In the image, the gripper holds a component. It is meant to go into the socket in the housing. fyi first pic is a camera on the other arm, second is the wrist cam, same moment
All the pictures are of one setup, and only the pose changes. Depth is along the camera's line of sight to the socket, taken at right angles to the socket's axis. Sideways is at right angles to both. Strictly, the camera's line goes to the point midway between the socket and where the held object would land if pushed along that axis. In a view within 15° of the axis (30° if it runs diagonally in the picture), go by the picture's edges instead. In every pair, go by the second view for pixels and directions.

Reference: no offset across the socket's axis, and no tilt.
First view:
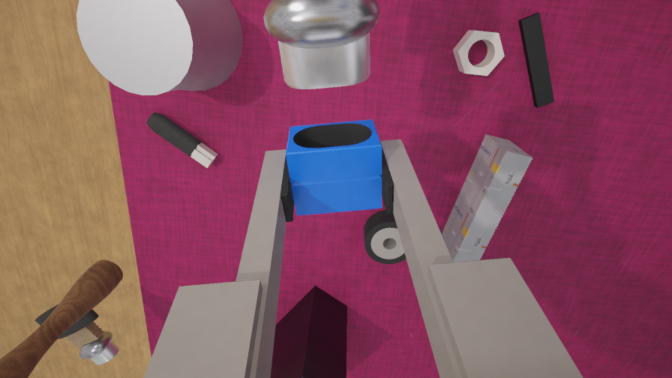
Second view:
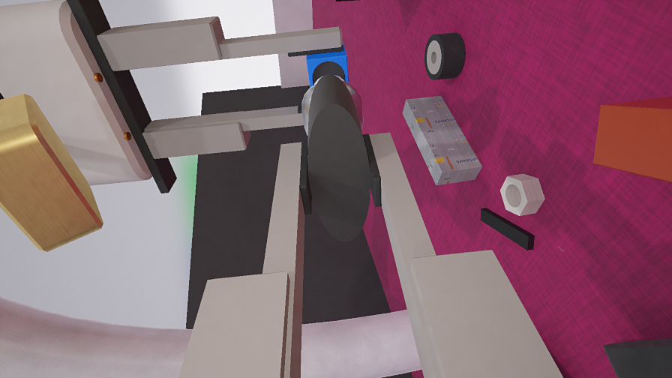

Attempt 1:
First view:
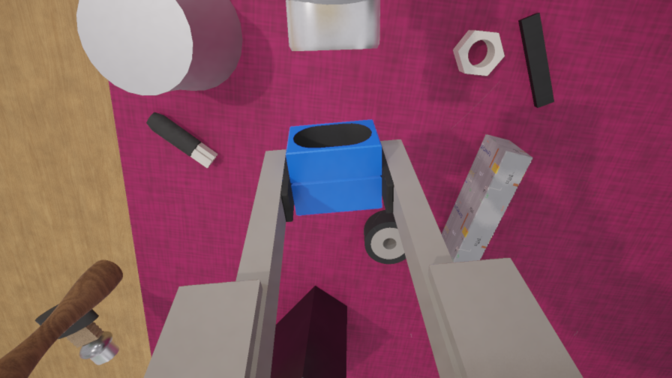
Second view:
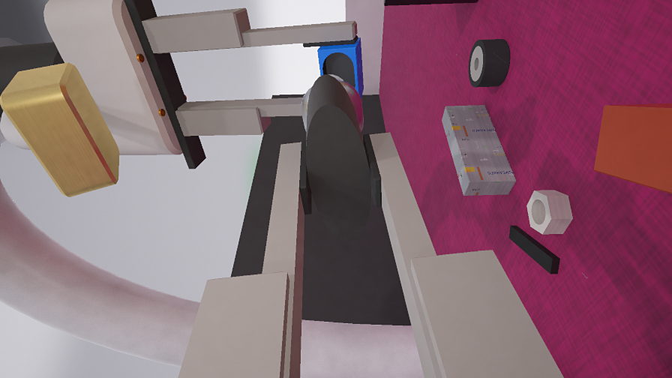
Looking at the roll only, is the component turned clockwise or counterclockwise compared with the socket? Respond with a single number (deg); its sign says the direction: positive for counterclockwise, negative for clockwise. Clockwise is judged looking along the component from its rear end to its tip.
2

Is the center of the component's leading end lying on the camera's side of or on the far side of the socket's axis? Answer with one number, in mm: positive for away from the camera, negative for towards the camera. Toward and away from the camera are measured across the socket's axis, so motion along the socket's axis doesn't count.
2.5

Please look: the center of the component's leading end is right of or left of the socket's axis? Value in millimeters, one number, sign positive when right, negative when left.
1.4
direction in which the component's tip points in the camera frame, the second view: [-0.05, -0.59, 0.80]
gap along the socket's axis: 27.1 mm

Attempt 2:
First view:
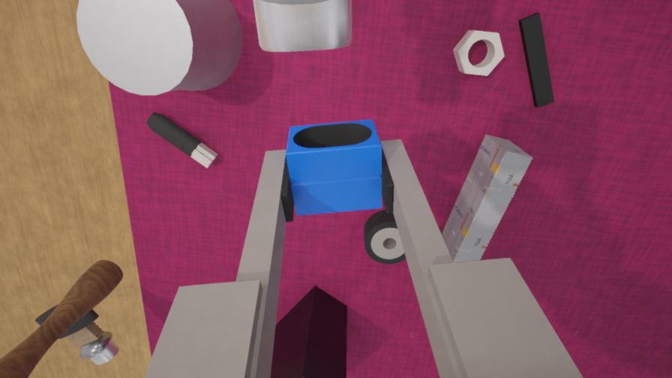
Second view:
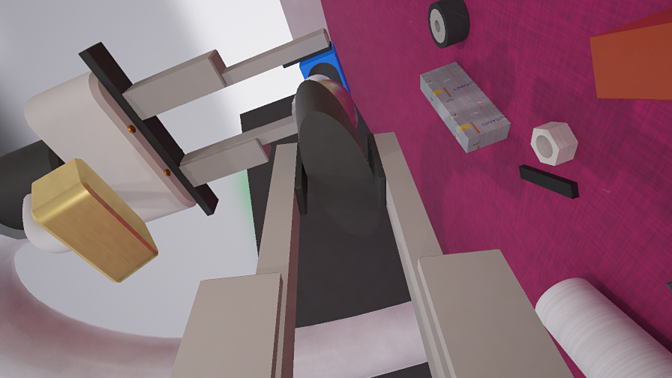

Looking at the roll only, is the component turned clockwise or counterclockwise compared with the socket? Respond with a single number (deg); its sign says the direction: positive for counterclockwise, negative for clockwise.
0

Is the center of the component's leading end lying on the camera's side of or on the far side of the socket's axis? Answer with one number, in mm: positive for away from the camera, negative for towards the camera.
-4.3

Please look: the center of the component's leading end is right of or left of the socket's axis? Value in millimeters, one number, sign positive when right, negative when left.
-3.5
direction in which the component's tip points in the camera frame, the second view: [-0.14, -0.60, 0.79]
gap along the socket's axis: 29.1 mm
